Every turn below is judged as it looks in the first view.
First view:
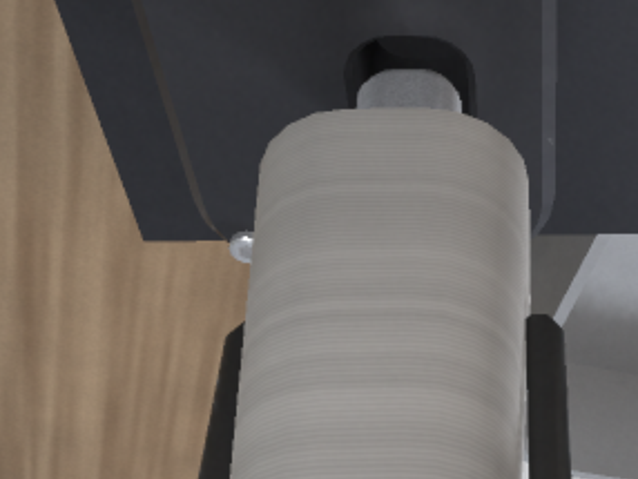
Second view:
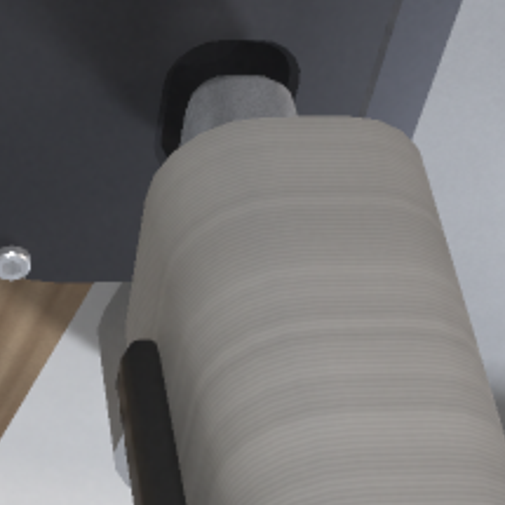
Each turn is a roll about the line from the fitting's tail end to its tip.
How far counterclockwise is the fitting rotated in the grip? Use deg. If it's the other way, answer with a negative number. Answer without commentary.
0
